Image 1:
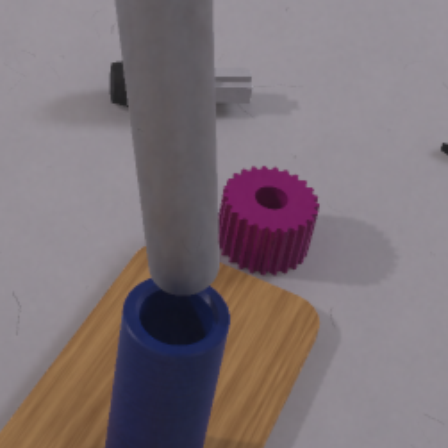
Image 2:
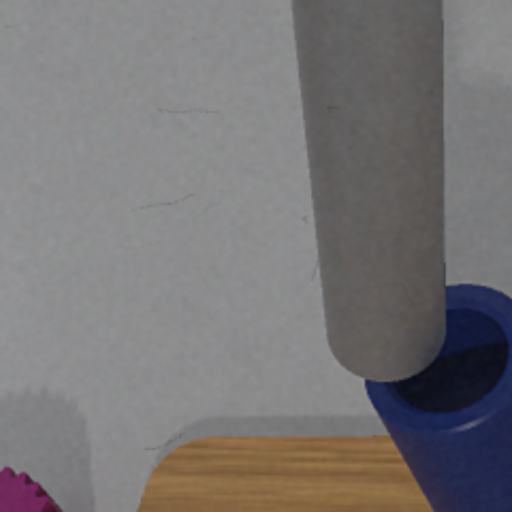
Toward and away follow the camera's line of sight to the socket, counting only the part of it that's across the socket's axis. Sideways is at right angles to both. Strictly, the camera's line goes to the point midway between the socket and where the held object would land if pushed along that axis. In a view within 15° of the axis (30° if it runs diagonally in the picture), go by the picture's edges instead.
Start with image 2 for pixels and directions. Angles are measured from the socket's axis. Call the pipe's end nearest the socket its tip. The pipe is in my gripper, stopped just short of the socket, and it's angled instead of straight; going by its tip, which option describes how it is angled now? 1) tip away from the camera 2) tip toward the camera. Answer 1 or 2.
1
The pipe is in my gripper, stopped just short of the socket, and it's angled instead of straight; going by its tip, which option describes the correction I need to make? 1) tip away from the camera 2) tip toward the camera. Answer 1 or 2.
2
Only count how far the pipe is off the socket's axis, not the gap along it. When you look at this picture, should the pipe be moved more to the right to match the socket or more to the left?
right
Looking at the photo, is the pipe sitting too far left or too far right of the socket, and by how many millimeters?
Too far left, 5.0 mm
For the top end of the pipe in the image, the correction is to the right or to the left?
left
